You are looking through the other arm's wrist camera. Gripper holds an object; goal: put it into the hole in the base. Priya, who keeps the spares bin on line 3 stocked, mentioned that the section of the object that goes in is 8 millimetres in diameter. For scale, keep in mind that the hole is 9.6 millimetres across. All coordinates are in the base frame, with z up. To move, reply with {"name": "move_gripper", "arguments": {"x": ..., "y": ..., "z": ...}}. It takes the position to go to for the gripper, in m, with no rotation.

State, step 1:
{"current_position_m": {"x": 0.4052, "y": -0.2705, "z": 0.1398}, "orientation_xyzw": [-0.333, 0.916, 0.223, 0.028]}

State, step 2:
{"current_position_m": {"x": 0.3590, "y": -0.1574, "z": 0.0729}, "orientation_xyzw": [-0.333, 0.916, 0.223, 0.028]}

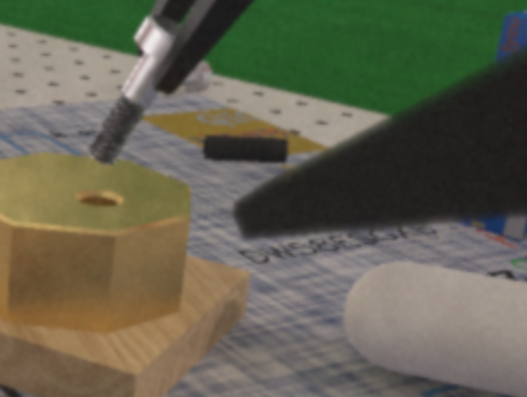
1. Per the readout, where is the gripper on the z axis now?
0.0729
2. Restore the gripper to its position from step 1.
{"name": "move_gripper", "arguments": {"x": 0.4052, "y": -0.2705, "z": 0.1398}}
